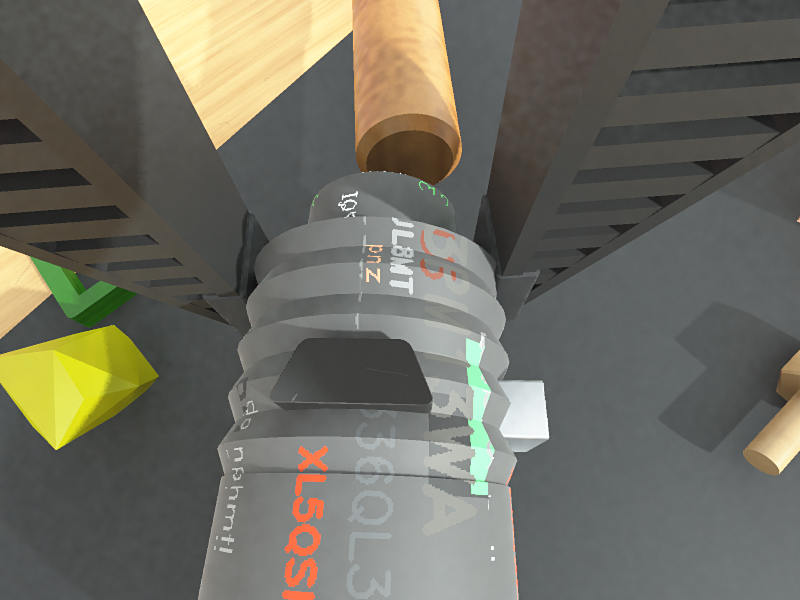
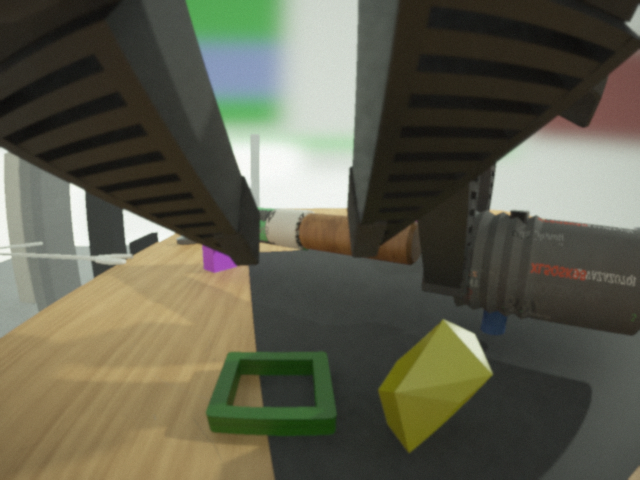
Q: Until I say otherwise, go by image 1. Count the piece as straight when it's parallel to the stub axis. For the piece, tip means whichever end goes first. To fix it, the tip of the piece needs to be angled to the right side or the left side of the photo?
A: It needs to be angled to the left side.

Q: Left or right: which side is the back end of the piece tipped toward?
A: Left

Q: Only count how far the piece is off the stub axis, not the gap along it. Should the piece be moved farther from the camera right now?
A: No

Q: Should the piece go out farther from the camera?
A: No

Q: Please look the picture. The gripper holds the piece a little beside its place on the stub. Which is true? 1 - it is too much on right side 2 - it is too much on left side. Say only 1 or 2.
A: 2

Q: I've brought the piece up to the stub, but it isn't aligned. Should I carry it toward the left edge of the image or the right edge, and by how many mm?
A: The right edge, 6 mm
